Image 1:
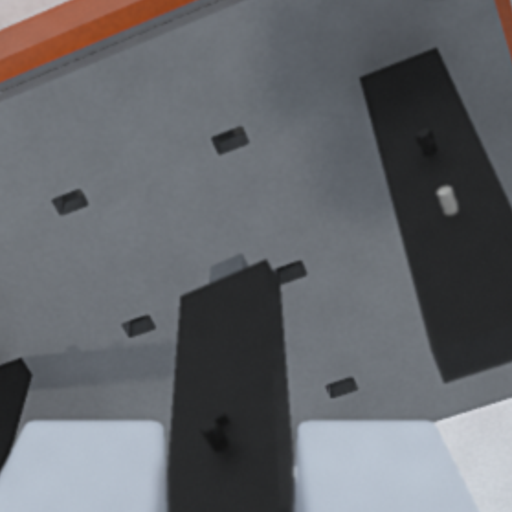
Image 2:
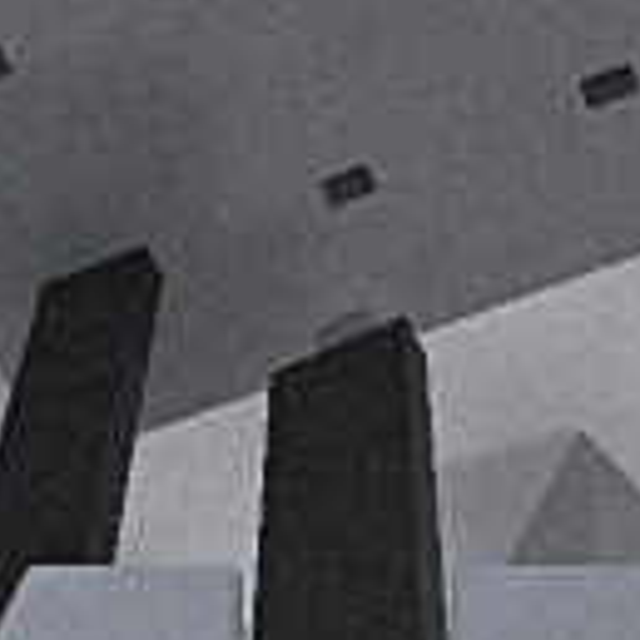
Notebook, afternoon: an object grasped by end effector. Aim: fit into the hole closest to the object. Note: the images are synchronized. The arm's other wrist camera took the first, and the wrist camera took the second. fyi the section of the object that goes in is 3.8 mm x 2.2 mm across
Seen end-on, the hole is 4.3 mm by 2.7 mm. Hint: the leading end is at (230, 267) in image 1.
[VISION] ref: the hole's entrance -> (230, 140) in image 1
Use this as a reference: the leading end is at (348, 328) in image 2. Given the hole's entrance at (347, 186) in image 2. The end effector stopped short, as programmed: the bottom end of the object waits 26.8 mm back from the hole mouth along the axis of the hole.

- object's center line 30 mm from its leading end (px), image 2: (348, 621)
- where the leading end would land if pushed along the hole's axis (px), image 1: (231, 160)
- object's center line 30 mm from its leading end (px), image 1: (230, 454)
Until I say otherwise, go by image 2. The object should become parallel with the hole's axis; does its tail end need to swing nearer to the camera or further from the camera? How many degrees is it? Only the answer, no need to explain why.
0°
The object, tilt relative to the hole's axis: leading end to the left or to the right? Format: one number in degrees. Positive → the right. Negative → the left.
0
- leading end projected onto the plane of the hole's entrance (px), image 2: (345, 156)
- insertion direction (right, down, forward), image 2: [-0.01, -0.55, 0.84]
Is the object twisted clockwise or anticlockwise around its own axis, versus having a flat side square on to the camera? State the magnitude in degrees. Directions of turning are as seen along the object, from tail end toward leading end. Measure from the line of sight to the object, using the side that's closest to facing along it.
Can't tell exactly from this view: probably between 13° anticlockwise and 41° anticlockwise. I'd look again from closer, or from another side.
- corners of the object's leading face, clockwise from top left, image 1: (209, 266), (241, 252), (251, 268), (218, 282)
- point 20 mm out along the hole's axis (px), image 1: (229, 214)
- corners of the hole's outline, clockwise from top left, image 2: (317, 181), (366, 162), (378, 190), (330, 209)
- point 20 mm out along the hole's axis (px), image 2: (350, 311)
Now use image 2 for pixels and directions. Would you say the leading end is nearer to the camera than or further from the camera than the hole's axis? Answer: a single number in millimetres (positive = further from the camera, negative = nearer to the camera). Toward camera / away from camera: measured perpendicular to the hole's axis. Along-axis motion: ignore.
-2.7
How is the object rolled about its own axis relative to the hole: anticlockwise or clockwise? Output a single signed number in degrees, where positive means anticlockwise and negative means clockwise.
+4
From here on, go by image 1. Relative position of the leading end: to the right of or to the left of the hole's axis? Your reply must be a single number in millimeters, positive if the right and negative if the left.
+0.2
